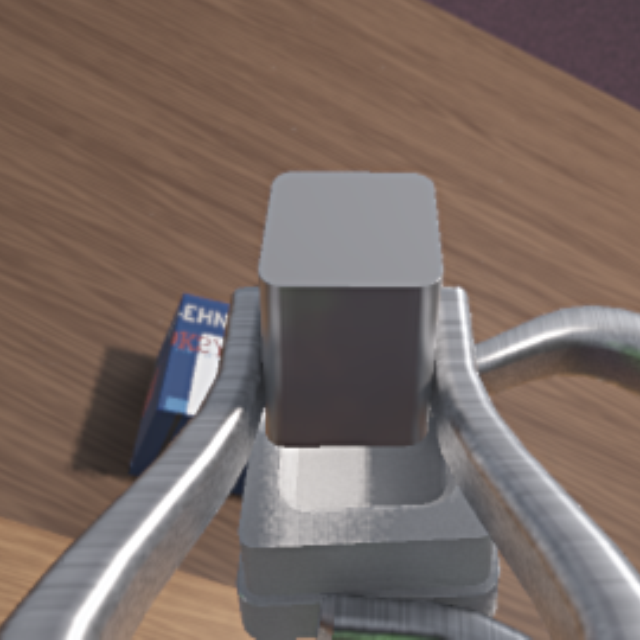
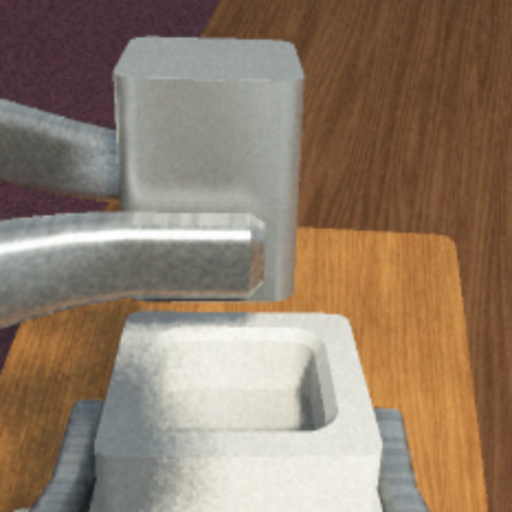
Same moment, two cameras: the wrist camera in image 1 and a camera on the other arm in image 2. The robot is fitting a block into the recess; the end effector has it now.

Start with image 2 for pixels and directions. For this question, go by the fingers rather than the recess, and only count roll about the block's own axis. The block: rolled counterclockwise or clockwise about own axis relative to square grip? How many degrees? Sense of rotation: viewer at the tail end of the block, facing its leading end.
0°
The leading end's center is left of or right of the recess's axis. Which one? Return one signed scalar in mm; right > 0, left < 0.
-5.1
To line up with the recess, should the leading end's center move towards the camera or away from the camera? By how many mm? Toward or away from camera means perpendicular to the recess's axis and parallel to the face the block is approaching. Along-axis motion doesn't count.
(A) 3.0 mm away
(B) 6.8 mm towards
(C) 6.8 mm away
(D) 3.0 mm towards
D
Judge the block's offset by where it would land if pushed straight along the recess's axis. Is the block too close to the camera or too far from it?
Too far
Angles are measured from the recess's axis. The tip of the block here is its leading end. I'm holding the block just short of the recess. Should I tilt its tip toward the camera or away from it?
Toward the camera.
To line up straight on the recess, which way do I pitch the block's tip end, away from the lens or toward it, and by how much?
Toward the lens, 2°
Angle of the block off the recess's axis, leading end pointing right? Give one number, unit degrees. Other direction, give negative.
+1
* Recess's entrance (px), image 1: (368, 430)
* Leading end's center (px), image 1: (348, 379)
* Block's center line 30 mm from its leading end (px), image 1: (352, 239)
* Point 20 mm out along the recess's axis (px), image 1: (366, 351)
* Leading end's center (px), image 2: (211, 261)
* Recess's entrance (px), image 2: (239, 373)
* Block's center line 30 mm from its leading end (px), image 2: (211, 77)
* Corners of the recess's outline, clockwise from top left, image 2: (164, 331), (313, 332), (329, 424), (149, 424)
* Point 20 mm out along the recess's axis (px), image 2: (243, 265)
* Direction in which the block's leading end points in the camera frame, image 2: [-0.04, 0.91, 0.42]
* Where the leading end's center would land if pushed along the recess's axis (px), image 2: (209, 363)
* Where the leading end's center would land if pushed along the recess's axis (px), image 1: (351, 455)
